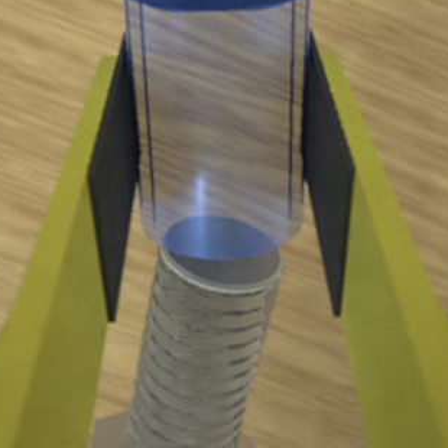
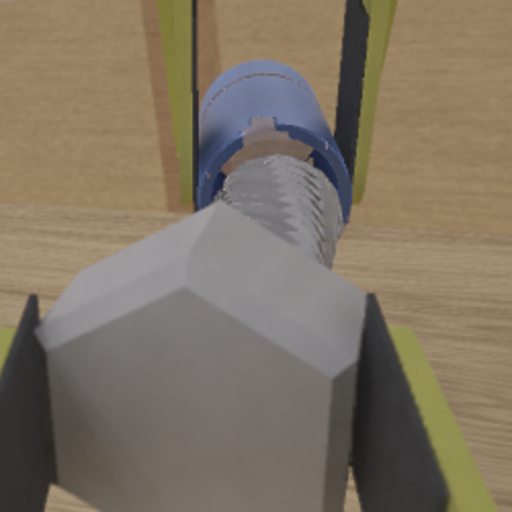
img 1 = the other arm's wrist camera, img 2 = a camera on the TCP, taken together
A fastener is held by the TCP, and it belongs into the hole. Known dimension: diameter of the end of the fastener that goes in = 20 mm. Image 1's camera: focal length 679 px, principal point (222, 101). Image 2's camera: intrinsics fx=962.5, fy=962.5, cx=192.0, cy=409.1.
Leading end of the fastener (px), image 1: (223, 247)
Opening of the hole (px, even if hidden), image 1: (222, 213)
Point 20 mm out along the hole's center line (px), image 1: (224, 320)
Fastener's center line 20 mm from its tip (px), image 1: (200, 349)
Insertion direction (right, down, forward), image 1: [-0.02, -0.93, -0.37]
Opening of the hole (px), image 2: (275, 202)
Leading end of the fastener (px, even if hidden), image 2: (278, 216)
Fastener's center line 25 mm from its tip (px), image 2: (252, 278)
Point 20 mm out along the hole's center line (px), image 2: (284, 249)
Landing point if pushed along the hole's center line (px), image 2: (275, 202)
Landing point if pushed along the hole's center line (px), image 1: (222, 213)
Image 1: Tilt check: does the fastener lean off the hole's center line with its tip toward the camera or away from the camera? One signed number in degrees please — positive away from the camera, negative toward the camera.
0.6
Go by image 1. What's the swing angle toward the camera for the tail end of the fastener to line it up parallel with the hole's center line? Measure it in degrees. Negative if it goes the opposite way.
-0.6
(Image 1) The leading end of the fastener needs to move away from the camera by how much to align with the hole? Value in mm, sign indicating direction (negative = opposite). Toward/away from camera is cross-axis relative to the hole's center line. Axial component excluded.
0.0
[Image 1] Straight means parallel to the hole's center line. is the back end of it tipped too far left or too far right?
left
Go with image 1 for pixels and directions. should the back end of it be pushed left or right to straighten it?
right
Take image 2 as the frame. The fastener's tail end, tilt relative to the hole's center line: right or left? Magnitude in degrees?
Left, 11.4°
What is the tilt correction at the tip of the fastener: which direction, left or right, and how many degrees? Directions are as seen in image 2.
Left, 11.4°
